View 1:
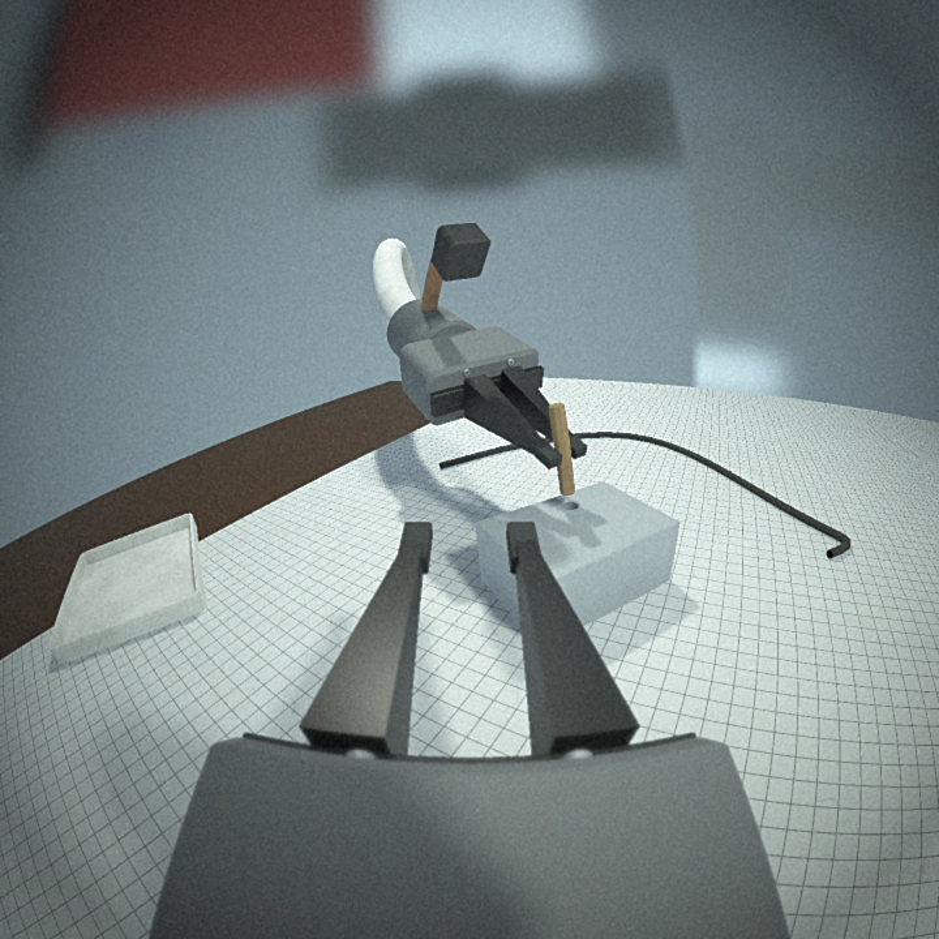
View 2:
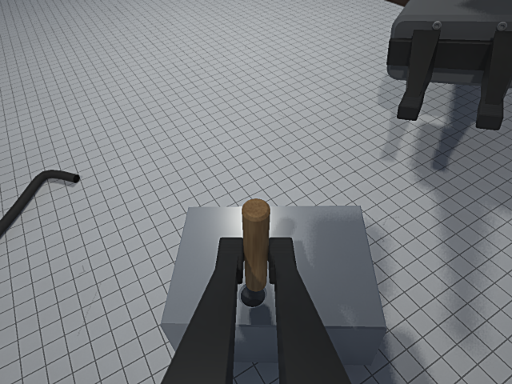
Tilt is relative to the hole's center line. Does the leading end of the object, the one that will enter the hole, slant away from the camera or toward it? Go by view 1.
toward
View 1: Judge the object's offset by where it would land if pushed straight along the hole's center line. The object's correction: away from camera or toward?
Away from the camera.
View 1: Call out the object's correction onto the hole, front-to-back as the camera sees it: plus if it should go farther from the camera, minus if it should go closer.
+1.9 mm
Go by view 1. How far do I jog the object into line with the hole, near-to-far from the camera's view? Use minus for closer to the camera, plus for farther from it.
+1.9 mm
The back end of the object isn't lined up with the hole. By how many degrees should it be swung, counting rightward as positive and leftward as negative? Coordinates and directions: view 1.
+6°
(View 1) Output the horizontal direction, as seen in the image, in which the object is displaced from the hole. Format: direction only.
left
